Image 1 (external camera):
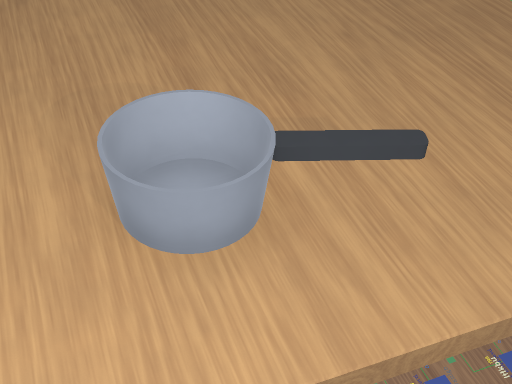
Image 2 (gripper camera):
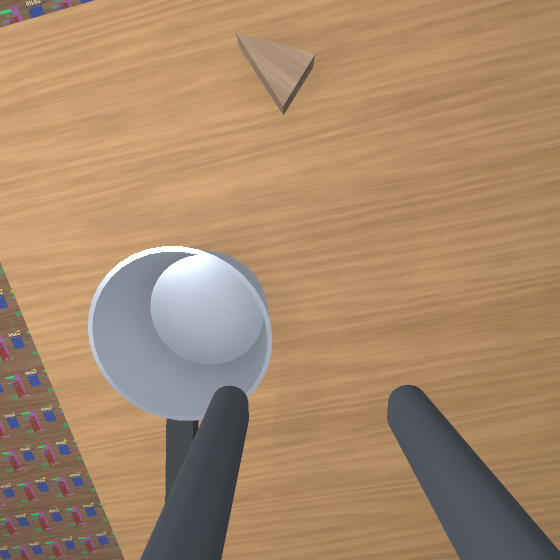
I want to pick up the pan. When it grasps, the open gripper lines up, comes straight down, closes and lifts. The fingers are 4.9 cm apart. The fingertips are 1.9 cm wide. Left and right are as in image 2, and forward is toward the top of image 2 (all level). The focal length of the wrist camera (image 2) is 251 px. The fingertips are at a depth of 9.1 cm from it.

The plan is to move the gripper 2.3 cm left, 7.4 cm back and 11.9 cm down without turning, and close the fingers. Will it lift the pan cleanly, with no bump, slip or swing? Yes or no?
No

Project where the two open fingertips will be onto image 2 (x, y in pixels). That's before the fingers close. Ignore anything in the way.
(244, 388) and (299, 388)
